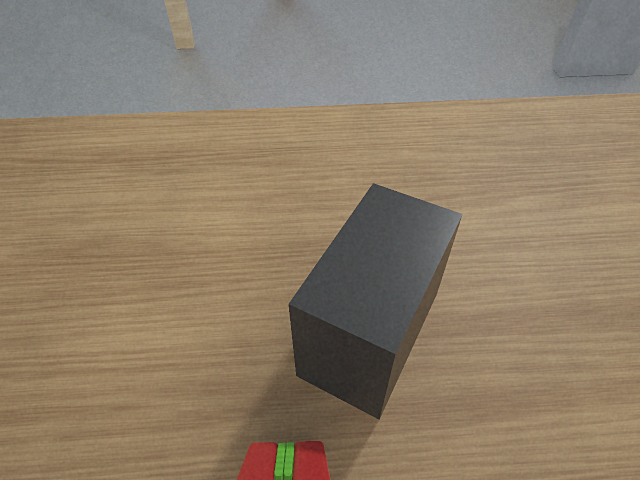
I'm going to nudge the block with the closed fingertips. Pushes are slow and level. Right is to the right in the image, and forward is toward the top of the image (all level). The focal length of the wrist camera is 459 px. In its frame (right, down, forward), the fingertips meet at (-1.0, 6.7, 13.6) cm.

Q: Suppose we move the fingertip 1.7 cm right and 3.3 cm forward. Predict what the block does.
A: It slides along with almost no turn.

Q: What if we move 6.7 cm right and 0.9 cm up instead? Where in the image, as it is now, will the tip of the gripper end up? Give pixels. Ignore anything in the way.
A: (525, 458)

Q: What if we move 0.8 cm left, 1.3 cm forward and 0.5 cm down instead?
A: (264, 428)

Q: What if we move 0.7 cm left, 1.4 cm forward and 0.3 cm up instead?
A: (266, 416)

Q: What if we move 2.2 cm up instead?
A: (282, 444)

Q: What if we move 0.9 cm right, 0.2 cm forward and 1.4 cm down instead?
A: (317, 474)
